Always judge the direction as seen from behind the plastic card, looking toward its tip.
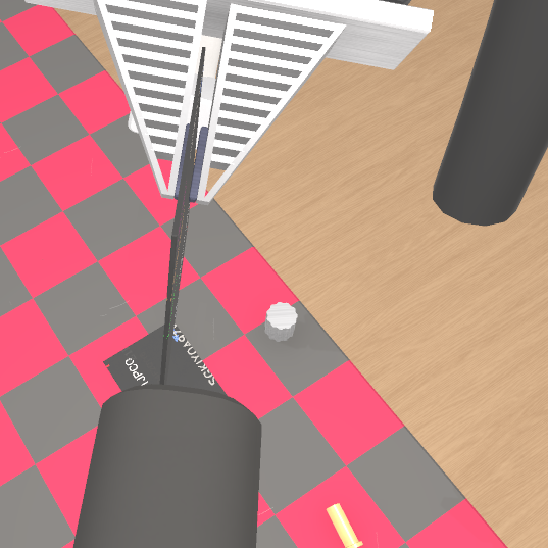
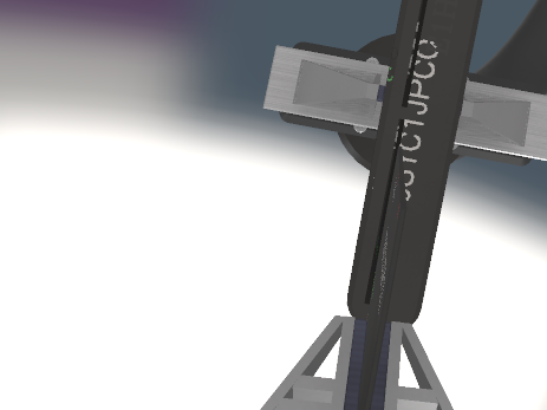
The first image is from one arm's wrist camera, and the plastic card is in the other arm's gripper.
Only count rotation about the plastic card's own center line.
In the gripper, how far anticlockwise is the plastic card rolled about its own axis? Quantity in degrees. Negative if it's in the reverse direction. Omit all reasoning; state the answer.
-4

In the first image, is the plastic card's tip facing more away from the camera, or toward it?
Toward
